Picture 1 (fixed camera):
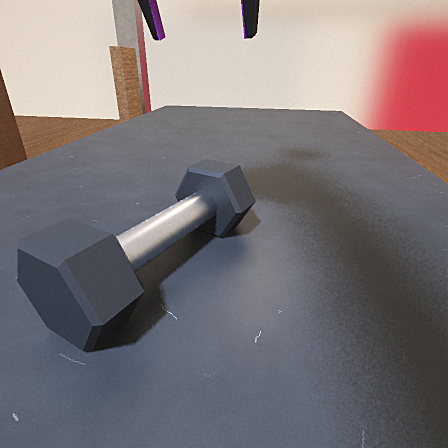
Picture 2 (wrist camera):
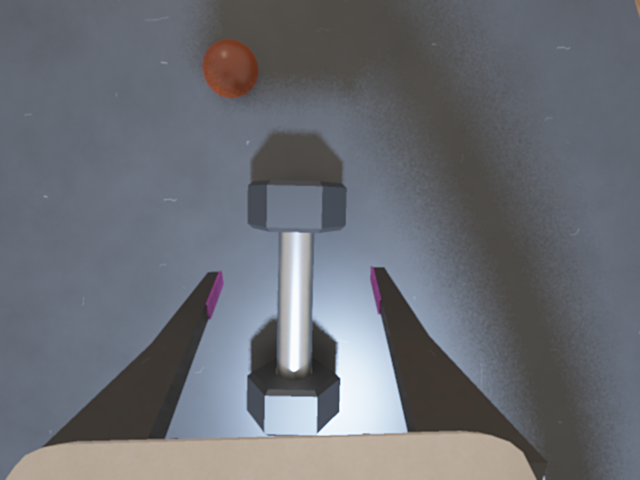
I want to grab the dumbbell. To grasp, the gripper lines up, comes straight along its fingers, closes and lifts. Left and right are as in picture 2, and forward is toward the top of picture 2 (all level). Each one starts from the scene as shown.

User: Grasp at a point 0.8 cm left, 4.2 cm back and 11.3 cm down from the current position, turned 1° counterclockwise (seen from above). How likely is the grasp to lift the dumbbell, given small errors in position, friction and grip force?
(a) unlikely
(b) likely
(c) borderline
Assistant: c

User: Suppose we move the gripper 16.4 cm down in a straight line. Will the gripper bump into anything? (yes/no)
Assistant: yes
